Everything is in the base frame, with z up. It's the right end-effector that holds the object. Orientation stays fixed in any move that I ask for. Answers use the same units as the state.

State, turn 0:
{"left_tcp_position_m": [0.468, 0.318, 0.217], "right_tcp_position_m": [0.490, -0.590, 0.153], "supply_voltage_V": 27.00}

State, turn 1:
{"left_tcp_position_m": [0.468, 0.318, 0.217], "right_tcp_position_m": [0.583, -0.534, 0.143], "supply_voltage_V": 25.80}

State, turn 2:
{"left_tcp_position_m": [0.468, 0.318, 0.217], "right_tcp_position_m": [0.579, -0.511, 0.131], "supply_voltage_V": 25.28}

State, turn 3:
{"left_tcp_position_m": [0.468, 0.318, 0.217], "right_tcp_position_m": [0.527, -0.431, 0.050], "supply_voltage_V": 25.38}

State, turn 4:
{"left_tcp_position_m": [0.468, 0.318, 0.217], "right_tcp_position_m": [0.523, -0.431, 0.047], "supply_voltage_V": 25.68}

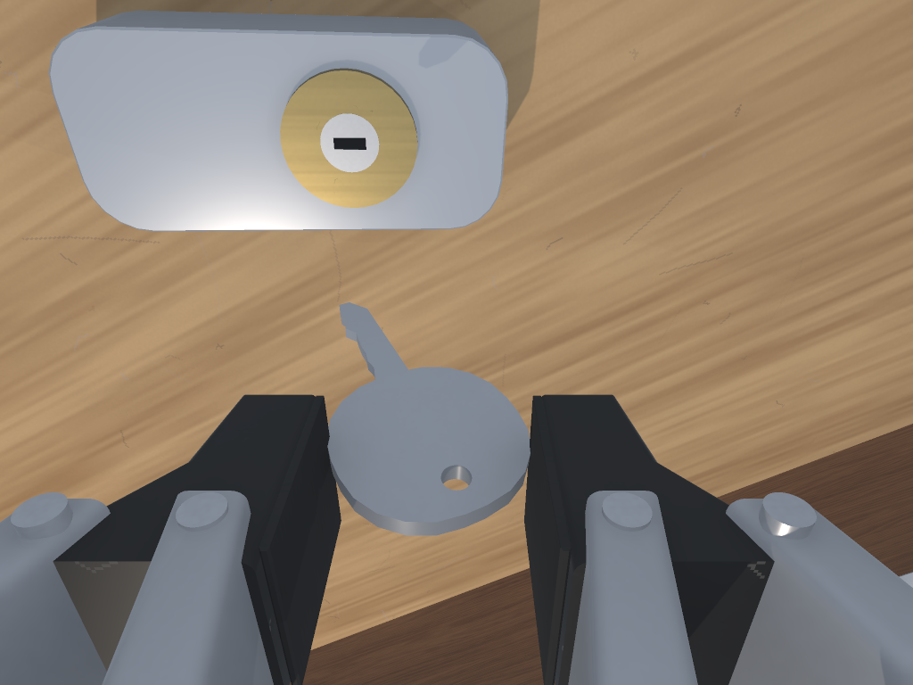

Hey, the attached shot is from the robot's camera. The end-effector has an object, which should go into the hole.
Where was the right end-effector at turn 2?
[0.579, -0.511, 0.131]
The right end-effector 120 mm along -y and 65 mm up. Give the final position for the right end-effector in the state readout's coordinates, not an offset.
[0.523, -0.551, 0.112]
